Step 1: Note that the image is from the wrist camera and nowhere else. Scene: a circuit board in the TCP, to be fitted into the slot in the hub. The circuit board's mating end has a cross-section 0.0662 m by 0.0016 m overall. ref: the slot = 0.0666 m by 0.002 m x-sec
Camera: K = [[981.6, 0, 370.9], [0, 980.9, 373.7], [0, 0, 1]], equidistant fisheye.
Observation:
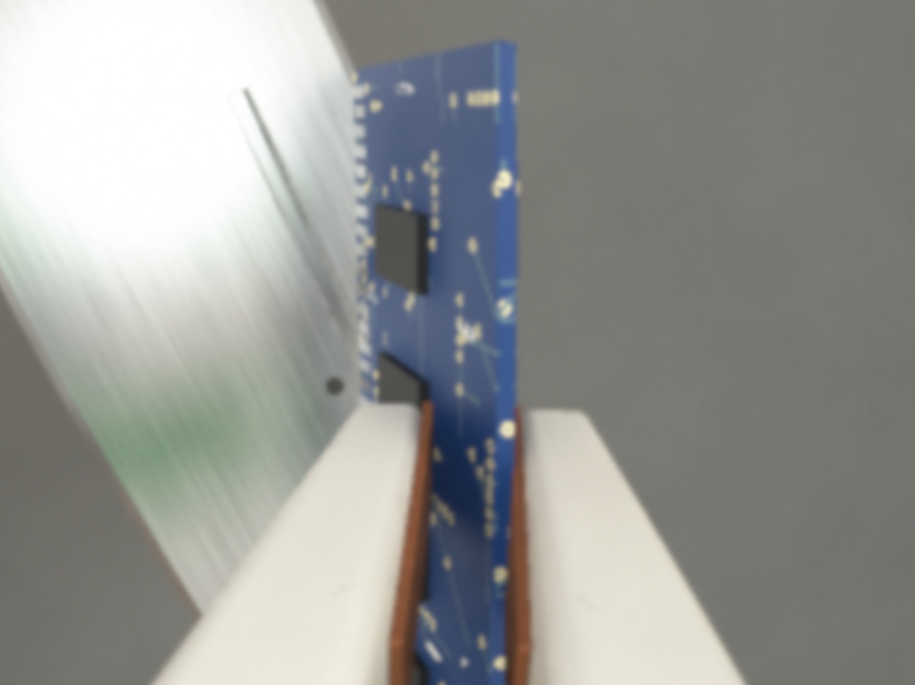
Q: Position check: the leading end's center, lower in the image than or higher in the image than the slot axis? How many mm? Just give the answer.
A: Lower, 0.7 mm

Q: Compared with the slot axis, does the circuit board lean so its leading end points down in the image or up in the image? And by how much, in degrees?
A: Down, 1.2°

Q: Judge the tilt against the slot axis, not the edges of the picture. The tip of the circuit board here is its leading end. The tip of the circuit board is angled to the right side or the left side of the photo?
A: It is angled to the left side.

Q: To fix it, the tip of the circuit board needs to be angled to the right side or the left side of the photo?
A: It needs to be angled to the right side.

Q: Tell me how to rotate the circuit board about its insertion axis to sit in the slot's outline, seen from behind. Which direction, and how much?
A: Counterclockwise, 23.4 degrees

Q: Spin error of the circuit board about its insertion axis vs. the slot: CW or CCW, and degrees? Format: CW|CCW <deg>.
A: CW 23.4

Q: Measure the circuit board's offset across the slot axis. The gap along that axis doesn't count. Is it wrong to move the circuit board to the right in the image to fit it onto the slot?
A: No

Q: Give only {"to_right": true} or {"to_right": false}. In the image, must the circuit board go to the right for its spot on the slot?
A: {"to_right": true}
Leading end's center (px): (367, 387)
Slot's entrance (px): (367, 368)
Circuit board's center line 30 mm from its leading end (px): (473, 481)
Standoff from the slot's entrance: 4.8 mm
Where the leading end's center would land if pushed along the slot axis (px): (357, 375)
